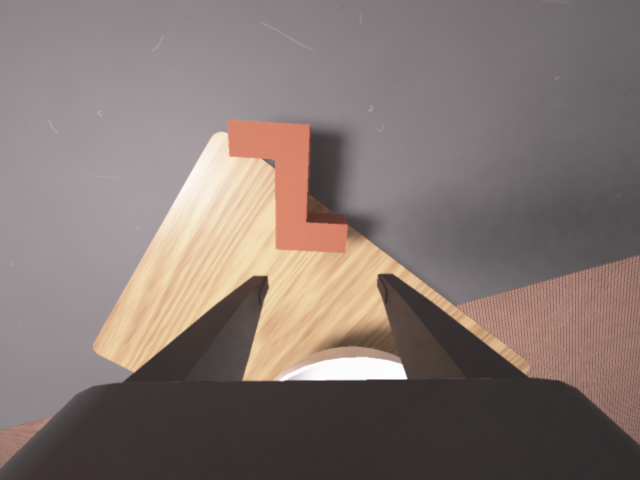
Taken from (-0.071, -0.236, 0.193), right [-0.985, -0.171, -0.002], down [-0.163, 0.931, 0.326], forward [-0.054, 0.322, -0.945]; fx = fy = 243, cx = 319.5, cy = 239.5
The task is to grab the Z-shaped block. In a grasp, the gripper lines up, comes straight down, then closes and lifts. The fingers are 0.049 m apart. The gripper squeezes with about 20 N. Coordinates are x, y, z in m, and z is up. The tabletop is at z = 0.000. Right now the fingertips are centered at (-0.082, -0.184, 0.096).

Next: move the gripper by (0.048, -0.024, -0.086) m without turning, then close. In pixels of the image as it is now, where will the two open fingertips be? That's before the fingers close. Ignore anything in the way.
(230, 187) and (296, 186)

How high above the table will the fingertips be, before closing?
0.010 m

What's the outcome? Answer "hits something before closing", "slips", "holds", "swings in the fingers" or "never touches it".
hits something before closing

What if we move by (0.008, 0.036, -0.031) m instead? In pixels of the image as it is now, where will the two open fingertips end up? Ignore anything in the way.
(259, 305) and (338, 304)

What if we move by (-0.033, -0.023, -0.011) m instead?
(348, 238) and (452, 236)

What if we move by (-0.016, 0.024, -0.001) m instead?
(295, 328) and (395, 327)

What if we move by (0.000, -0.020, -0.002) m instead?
(274, 239) and (387, 237)

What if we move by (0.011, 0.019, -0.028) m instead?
(256, 284) and (340, 282)

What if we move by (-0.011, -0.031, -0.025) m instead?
(305, 207) and (401, 206)

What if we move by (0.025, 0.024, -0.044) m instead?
(241, 275) and (316, 274)
